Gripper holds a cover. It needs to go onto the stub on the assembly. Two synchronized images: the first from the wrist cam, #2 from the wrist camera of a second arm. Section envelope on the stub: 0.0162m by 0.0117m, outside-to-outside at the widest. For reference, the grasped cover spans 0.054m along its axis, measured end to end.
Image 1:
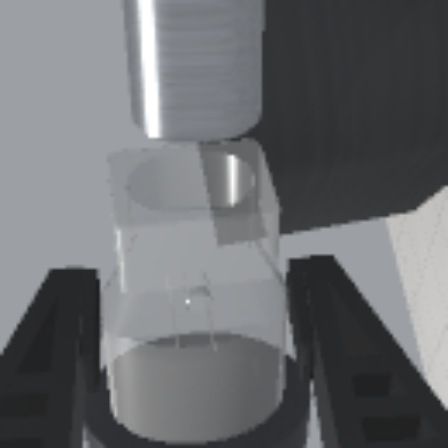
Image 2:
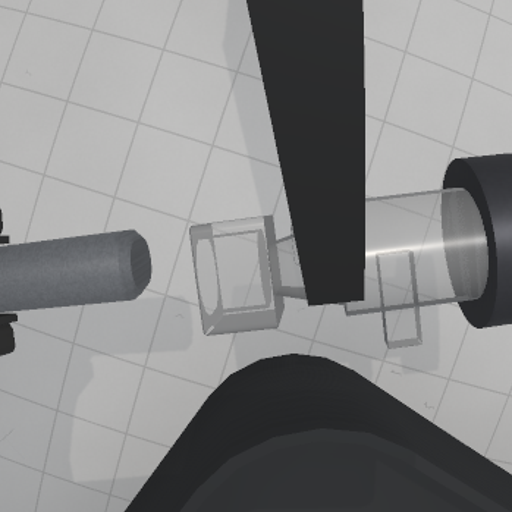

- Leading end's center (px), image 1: (190, 180)
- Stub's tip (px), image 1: (197, 122)
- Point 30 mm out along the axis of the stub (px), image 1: (202, 293)
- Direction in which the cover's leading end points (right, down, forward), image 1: [0.01, -0.76, -0.65]
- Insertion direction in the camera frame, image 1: [0.00, -0.76, -0.66]
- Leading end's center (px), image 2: (207, 274)
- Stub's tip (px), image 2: (141, 263)
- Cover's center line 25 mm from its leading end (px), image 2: (354, 257)
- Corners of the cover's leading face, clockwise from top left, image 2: (188, 226), (211, 222), (224, 313), (203, 337)
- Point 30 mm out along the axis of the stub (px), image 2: (313, 244)
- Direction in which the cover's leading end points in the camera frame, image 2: [-0.99, 0.12, 0.06]
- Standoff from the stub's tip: 11.6 mm
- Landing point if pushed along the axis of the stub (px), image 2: (142, 281)
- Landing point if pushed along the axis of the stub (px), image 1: (188, 108)

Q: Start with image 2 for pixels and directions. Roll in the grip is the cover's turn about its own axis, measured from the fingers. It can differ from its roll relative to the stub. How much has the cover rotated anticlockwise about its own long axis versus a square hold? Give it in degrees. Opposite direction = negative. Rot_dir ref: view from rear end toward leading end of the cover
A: -4.7

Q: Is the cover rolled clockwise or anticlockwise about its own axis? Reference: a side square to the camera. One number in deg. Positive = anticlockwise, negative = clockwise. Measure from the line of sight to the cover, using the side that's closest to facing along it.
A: 5.0

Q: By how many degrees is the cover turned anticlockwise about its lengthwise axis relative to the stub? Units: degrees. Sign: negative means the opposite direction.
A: -4.7

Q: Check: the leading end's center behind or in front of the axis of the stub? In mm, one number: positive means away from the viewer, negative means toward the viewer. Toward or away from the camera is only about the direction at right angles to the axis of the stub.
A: -0.5

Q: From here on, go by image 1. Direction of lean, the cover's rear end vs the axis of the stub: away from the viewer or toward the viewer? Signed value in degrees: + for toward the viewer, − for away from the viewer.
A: 0.7
